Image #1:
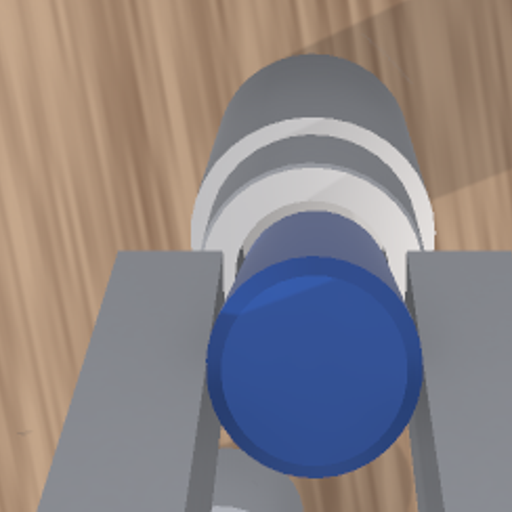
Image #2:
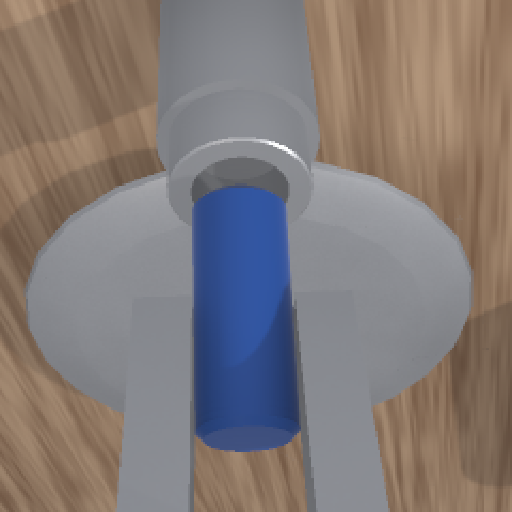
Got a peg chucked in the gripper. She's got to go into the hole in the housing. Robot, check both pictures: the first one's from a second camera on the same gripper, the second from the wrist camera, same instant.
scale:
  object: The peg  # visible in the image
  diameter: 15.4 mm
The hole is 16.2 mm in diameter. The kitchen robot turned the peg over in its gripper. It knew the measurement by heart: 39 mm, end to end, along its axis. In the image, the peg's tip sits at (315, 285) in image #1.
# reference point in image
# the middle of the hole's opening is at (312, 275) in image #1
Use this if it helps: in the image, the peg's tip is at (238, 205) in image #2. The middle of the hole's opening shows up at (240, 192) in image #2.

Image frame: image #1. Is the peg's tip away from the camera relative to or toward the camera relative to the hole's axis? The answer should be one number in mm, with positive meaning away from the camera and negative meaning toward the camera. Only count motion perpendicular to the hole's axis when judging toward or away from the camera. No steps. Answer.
0.0

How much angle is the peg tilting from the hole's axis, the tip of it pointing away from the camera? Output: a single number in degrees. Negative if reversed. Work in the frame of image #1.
13.4

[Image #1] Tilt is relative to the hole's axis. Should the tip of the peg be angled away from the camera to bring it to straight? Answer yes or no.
no

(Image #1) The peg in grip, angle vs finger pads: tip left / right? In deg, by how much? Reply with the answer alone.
right, 0.1°

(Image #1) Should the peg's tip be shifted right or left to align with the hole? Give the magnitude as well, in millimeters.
left, 0.3 mm

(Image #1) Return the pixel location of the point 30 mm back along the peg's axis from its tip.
(314, 344)

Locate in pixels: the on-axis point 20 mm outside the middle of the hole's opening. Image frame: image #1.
(311, 360)

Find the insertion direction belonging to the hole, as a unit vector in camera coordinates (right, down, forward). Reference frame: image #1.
[0.00, -0.15, 0.99]

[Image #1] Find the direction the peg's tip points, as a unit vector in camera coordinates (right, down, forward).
[0.00, 0.08, 1.00]

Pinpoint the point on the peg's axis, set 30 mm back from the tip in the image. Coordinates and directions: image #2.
(245, 380)

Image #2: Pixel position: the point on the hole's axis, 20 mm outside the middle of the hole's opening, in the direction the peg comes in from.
(244, 287)

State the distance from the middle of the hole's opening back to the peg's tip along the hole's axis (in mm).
2.8 mm

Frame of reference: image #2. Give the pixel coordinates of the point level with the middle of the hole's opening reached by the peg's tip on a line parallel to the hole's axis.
(238, 192)

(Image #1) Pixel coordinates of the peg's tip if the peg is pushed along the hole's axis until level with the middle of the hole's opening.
(315, 274)
